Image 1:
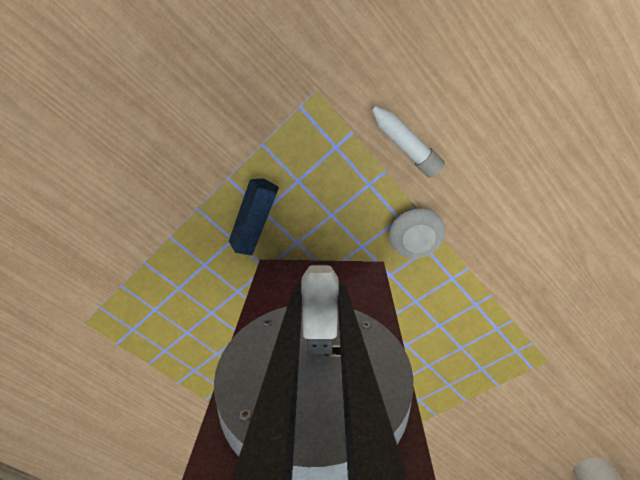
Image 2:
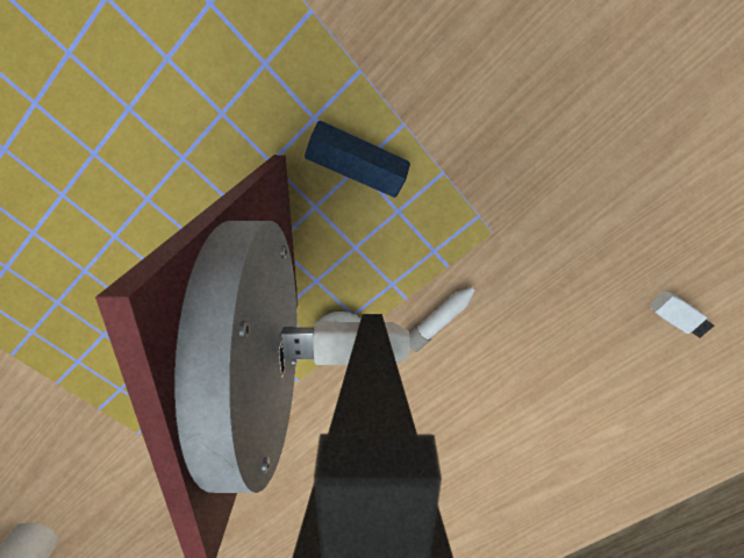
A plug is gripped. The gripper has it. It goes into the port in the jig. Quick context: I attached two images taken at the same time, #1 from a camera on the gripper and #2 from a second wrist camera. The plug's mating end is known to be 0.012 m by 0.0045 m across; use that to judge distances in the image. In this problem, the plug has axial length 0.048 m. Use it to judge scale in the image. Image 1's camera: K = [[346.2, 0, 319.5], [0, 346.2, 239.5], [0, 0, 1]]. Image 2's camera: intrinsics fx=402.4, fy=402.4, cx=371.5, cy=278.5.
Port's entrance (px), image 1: (339,350)
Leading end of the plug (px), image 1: (319,350)
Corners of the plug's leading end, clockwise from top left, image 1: (307,347), (332,347), (332,354), (307,354)
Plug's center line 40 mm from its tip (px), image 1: (320,283)
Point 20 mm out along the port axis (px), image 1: (340,319)
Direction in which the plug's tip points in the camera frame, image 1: [0.00, 0.88, 0.48]
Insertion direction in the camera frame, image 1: [0.00, 0.88, 0.48]
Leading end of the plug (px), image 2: (283,342)
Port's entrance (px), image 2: (281,359)
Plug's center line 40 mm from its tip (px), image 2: (388,343)
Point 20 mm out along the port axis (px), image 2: (332,360)
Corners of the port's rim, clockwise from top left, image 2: (281,342), (284,368), (282,376), (279,350)
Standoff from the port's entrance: 1.8 mm
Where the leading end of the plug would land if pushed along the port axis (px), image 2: (278,342)
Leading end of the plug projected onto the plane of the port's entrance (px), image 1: (319,353)
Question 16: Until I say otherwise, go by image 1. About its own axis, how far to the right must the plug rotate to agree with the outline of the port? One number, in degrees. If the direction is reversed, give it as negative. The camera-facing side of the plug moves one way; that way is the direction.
-2
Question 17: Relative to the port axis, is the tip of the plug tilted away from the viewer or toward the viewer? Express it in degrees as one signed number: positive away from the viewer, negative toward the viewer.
0
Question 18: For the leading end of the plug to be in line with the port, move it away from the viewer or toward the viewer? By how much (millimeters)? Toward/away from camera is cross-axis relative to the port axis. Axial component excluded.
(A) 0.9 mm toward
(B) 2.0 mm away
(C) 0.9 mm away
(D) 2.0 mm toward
B
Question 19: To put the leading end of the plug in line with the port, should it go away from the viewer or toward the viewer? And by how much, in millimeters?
Away, 2.0 mm
